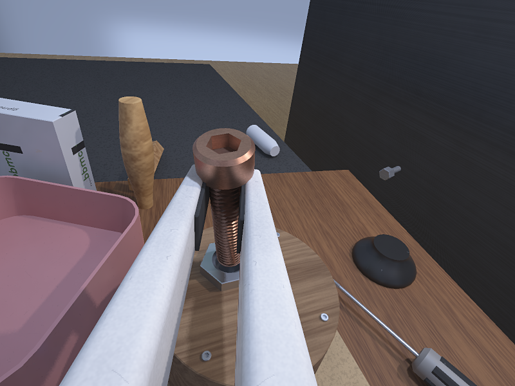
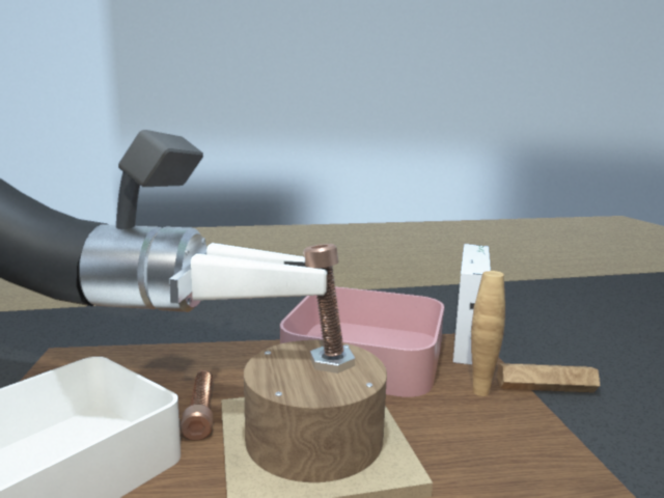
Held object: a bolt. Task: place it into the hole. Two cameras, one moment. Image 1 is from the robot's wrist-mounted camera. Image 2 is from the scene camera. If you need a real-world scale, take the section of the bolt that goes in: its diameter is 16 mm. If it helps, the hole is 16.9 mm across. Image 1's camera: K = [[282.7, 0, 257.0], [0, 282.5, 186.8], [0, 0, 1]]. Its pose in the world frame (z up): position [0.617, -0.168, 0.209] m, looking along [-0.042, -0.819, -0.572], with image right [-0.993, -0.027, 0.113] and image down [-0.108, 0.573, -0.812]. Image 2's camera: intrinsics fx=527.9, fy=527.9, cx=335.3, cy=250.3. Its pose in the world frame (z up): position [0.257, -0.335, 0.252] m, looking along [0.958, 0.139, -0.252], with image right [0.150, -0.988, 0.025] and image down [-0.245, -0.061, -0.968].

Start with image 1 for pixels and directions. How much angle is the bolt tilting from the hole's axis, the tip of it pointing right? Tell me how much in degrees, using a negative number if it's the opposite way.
4

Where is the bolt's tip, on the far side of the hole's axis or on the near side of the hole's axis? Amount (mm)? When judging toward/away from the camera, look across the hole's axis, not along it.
Far side, 1.2 mm

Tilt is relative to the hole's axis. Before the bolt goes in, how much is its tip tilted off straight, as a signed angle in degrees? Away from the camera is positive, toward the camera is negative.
+9°

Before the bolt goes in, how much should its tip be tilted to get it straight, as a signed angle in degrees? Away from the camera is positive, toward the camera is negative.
-9°
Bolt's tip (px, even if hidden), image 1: (229, 255)
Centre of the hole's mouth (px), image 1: (229, 259)
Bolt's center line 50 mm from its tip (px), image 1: (226, 198)
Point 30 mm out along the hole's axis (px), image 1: (232, 221)
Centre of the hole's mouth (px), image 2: (332, 354)
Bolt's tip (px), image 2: (334, 352)
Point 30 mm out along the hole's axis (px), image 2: (333, 317)
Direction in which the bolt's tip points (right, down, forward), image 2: [0.13, 0.98, 0.16]
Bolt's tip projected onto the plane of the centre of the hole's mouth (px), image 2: (334, 354)
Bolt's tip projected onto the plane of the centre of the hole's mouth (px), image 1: (229, 257)

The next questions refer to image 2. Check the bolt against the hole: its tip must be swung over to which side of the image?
Left

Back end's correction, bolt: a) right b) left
a
